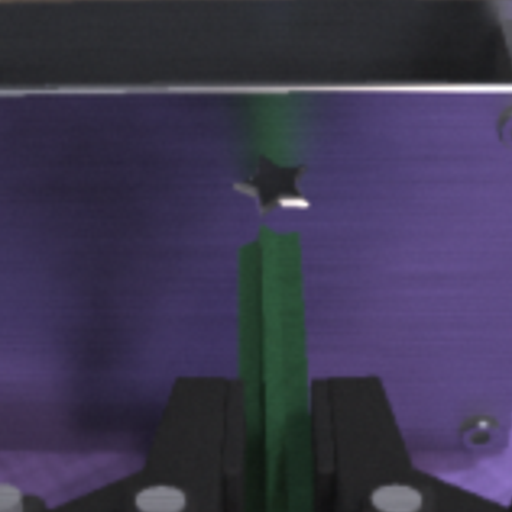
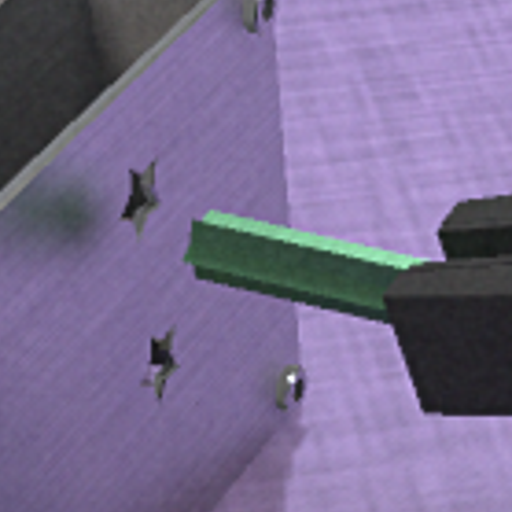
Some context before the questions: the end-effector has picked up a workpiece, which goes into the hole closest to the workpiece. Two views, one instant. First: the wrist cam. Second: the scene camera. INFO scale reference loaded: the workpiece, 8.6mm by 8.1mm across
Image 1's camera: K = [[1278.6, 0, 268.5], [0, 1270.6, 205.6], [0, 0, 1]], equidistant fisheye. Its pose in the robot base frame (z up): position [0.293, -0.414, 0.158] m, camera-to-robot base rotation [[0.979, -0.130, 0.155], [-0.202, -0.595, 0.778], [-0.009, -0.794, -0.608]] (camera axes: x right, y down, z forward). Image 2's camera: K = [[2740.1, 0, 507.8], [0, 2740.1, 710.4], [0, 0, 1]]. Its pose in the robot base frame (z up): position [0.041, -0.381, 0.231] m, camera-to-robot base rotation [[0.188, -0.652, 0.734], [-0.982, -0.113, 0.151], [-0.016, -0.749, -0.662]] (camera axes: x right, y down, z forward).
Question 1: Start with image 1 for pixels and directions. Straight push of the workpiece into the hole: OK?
Not yet. Swing the workpiece's back end 2 degrees closer to the camera, pivoting on its tip. Shift the workpiece 5 mm closer to the camera. Then guide it straight in.
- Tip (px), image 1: x=272, y=247
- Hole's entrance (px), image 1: x=273, y=186
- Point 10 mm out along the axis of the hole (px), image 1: x=274, y=232
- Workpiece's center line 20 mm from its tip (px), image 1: x=275, y=356
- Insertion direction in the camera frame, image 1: [0.00, -0.61, 0.79]
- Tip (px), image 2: x=198, y=243
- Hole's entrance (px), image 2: x=141, y=198
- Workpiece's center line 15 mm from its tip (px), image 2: x=309, y=269
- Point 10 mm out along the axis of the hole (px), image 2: x=214, y=213
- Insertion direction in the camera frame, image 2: [-0.92, -0.24, 0.30]
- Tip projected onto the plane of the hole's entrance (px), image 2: x=144, y=231
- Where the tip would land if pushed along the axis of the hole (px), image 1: x=272, y=212
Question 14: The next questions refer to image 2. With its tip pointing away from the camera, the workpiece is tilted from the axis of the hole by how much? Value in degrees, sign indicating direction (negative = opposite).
-2
